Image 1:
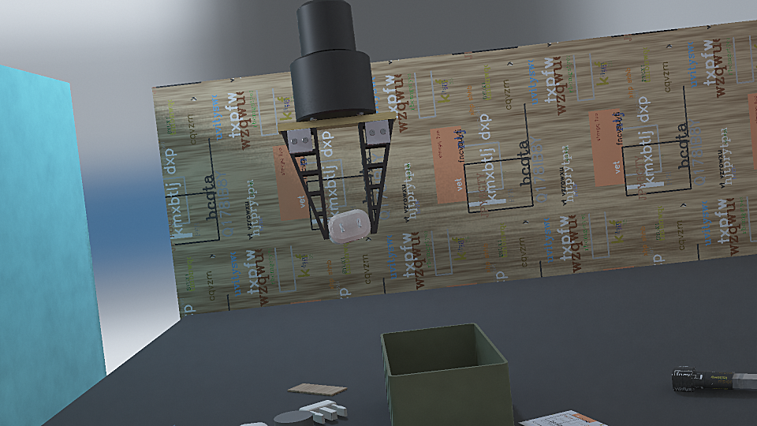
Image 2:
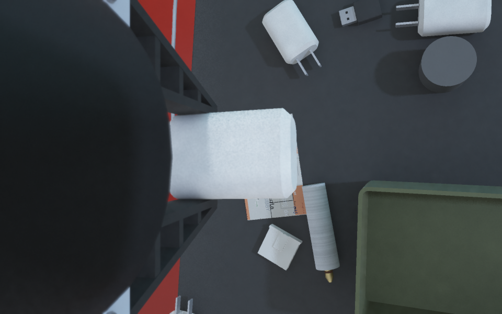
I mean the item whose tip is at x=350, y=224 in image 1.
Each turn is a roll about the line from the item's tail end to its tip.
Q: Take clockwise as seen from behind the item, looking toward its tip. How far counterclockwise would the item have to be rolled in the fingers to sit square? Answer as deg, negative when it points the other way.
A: +9
